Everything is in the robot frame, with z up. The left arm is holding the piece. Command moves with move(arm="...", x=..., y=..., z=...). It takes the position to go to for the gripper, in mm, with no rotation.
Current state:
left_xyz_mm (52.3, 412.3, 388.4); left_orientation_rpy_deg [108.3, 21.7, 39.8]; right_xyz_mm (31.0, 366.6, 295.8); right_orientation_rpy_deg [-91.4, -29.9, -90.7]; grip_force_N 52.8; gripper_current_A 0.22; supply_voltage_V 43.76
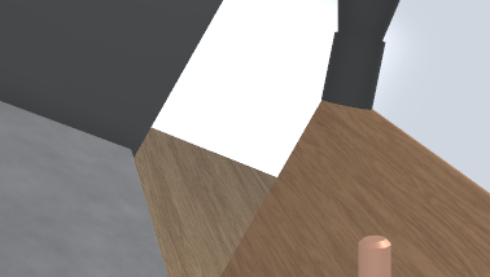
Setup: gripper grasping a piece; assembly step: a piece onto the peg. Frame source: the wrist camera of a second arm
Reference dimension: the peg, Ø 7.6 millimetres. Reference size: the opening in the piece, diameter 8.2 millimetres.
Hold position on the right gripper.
move(arm="right", x=31.0, y=366.6, z=295.8)
